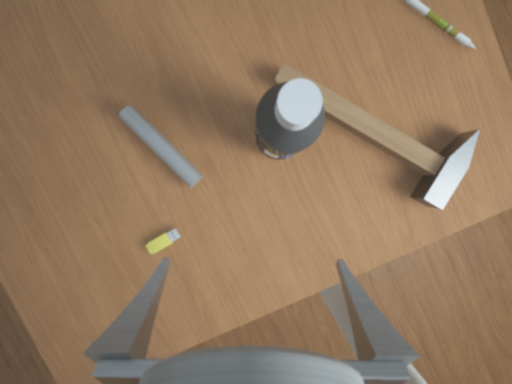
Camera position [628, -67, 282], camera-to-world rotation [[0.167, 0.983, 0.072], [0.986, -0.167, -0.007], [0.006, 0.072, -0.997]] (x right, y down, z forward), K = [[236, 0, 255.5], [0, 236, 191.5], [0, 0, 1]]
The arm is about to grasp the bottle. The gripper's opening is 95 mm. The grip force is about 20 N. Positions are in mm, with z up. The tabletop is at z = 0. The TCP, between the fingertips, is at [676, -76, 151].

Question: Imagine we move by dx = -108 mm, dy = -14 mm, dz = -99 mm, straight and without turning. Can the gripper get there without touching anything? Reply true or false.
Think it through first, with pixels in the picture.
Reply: Path of the gripper's tip: [253, 260] to [220, 116]
Height above the table: 151 mm to 52 mm
After 94 mm, a finger hits the bottle at [289, 152].
Answer: false

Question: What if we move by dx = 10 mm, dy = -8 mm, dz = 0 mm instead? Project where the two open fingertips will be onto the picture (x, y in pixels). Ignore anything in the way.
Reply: [159, 278] and [324, 280]

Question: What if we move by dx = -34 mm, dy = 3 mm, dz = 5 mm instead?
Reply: [159, 200] and [336, 203]

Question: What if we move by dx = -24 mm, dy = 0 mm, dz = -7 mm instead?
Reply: [166, 216] and [326, 218]

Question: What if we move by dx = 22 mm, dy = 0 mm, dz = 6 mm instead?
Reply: [174, 302] and [345, 303]
